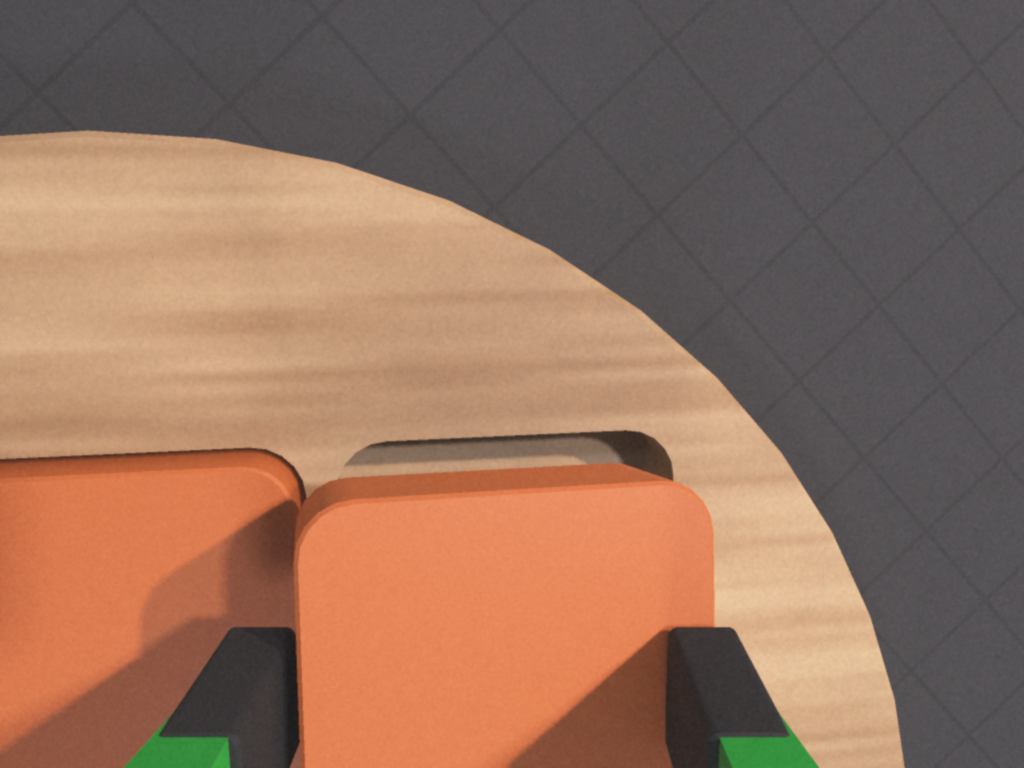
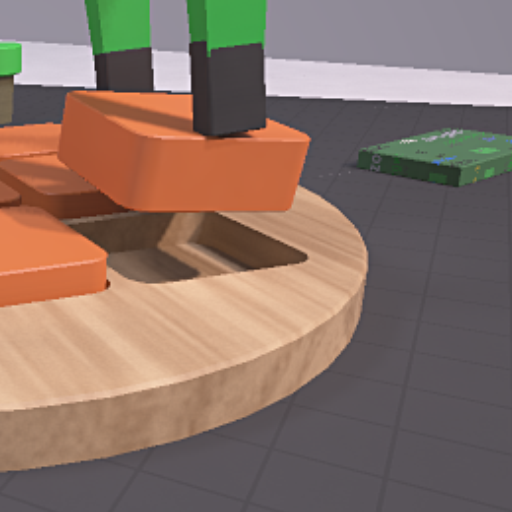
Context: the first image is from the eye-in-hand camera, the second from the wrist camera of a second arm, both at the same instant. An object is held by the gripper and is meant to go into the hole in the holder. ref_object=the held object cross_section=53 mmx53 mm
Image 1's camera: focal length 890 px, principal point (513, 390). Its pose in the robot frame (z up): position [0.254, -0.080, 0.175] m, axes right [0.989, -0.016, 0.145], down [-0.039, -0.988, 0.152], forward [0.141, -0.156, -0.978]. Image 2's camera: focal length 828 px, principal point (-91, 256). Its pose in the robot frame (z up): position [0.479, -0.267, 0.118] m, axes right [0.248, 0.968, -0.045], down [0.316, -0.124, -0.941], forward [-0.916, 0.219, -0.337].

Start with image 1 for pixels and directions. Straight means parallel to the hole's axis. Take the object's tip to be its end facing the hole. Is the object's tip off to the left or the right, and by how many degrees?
The left, 6°
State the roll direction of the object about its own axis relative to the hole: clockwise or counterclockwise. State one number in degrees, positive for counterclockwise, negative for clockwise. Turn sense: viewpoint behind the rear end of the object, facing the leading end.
-1
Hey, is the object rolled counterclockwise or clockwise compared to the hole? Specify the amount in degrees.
1° clockwise
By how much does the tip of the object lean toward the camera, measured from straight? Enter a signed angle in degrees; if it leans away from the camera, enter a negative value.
-5°
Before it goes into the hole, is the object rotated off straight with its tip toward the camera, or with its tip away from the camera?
It's rotated with its tip away from the camera.
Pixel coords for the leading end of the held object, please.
(486, 650)
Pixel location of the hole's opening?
(511, 599)
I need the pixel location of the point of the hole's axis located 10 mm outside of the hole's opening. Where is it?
(520, 623)
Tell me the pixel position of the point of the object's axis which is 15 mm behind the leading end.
(509, 687)
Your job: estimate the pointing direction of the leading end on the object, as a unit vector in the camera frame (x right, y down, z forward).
[-0.23, -0.04, 0.97]
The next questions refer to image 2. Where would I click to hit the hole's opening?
(176, 242)
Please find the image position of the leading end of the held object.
(166, 181)
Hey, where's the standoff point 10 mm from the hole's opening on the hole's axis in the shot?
(178, 209)
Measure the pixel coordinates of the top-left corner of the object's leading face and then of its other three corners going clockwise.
(49, 154), (197, 156), (302, 212), (127, 213)
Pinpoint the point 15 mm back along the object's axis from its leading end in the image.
(177, 131)
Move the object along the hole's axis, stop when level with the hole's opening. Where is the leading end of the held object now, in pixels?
(163, 236)
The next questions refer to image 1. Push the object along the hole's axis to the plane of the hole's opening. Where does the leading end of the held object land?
(474, 604)
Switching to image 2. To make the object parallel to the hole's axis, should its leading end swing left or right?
Right
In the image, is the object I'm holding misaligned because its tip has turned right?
No
